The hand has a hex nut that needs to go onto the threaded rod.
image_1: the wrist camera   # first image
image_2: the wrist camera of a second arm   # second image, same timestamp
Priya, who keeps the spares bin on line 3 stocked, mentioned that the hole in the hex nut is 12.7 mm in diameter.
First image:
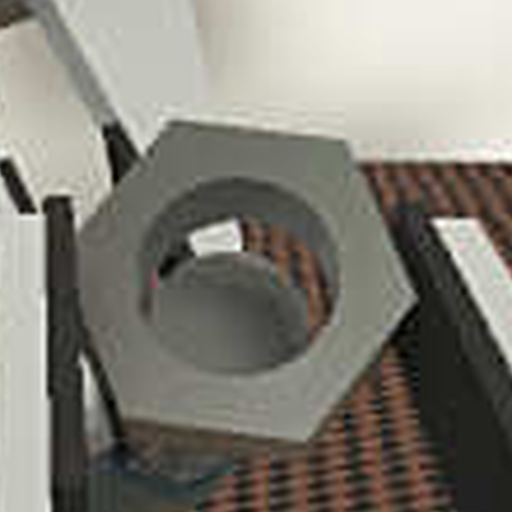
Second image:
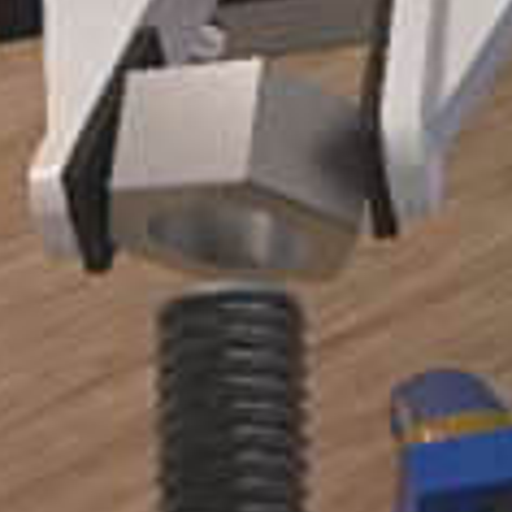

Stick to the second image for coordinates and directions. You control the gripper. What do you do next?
Swing the hex nut's tail end 8.3° left and 2.4° away from the camera, pivoting on its leading end. Then slide it straight on.
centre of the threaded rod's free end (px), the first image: [229, 329]
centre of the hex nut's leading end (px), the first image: [240, 312]
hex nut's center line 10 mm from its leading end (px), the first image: [237, 276]
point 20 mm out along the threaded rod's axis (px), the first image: [271, 261]
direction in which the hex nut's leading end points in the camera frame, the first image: [0.13, 0.41, 0.90]
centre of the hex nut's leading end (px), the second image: [228, 238]
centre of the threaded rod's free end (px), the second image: [229, 307]
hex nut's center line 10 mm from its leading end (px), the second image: [242, 124]
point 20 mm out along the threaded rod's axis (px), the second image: [223, 81]
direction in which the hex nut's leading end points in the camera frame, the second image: [-0.16, 0.96, -0.25]
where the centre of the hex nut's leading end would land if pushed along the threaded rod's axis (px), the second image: [229, 307]
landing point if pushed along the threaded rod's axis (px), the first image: [229, 329]
